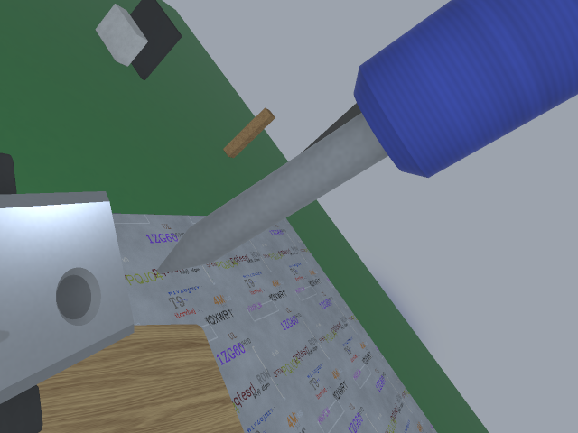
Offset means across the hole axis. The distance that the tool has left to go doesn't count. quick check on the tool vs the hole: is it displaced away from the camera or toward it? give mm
away from the camera, 1.1 mm

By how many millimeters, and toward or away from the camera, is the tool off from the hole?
1.1 mm away from the camera.

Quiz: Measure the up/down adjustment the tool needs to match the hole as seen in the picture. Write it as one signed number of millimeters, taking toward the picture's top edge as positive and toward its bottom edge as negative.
-1.9 mm

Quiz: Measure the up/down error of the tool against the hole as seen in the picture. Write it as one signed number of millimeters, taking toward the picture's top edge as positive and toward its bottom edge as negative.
+1.9 mm

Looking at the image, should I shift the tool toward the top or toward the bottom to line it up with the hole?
Shift it toward the bottom of the image.

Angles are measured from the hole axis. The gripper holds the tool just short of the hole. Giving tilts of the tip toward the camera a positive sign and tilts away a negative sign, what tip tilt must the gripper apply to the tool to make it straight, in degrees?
+7°

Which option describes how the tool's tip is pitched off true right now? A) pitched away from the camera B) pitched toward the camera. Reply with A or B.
A

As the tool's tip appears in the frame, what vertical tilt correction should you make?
Tip tilted up

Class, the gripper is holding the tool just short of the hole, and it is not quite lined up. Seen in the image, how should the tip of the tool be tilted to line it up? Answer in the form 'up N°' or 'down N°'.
up 19°

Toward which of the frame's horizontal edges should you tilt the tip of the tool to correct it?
Toward the top edge
